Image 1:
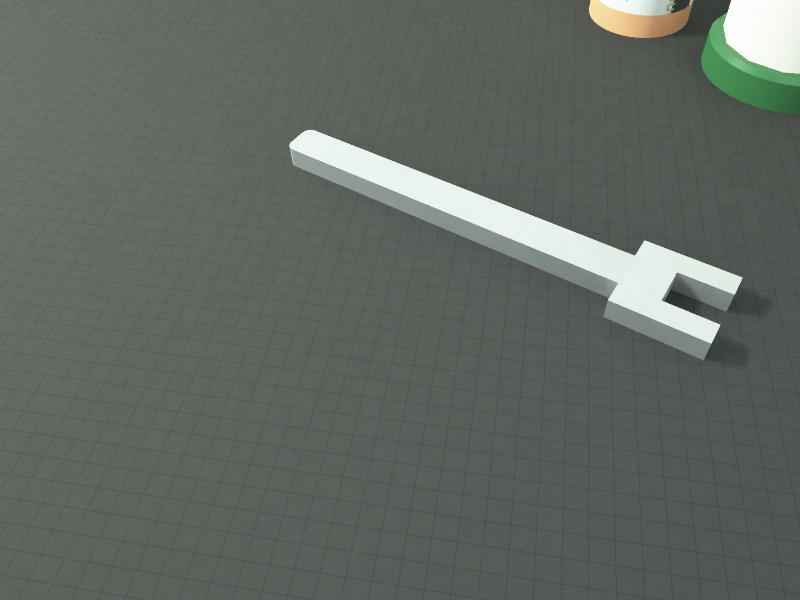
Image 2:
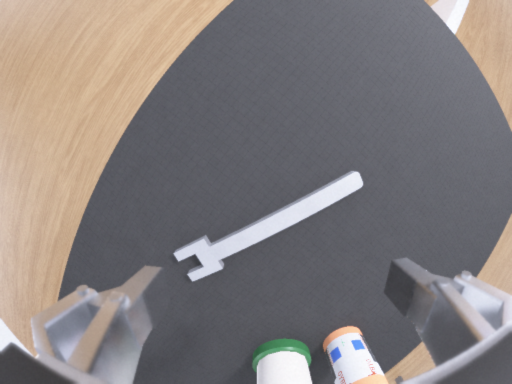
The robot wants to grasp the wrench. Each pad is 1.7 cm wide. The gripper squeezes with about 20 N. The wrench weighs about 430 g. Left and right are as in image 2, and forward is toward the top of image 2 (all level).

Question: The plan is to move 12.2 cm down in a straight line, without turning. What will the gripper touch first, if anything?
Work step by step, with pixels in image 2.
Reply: Path of the gripper's tip: [282, 288] to [268, 212]
Height above the table: 16.2 cm to 3.9 cm
Nothing is in the way.
Answer: Nothing
